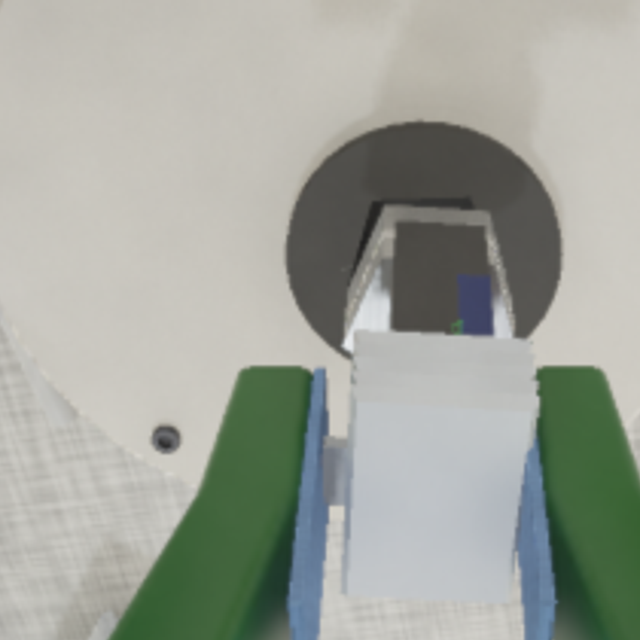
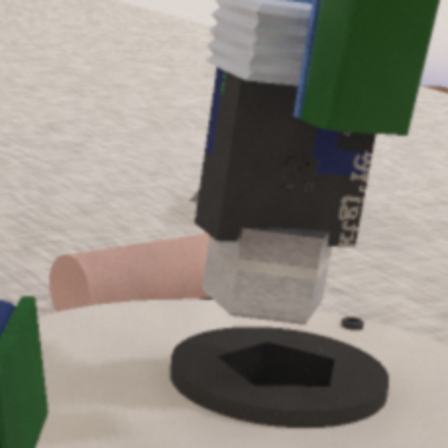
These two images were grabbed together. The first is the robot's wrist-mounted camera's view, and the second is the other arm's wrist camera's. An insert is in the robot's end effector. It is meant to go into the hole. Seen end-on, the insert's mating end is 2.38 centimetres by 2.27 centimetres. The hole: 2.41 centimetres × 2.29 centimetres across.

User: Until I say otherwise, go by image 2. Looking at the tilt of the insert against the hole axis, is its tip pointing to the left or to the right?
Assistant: left
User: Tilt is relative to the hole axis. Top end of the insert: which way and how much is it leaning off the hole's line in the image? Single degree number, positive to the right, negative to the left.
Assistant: 3°
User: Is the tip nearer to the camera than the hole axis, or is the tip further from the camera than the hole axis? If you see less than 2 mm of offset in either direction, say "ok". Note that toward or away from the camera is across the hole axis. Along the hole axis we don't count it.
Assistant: ok
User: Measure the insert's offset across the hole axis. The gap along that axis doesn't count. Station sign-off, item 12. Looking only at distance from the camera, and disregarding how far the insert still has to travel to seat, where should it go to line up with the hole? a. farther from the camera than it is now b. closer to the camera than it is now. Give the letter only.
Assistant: a
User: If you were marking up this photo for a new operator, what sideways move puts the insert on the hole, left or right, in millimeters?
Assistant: Right, 4.6 mm
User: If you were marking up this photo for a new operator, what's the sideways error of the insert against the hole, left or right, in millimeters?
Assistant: Left, 4.6 mm
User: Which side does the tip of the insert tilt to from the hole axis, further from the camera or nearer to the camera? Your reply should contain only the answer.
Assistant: nearer
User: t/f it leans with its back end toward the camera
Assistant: false
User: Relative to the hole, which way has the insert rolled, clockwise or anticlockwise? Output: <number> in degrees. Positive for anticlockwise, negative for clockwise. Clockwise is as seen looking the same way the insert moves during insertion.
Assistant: -6
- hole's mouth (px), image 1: [423, 260]
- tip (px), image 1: [431, 267]
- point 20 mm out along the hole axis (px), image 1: [422, 319]
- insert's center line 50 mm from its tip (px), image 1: [434, 477]
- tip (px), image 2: [263, 304]
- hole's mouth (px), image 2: [280, 365]
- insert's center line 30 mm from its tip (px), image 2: [289, 150]
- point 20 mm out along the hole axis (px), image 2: [292, 267]
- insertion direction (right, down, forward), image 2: [-0.11, 0.93, 0.35]
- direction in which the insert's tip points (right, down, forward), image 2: [-0.16, 0.94, 0.31]
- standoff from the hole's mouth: 12.4 mm
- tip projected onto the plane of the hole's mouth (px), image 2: [257, 364]
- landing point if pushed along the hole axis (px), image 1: [432, 232]
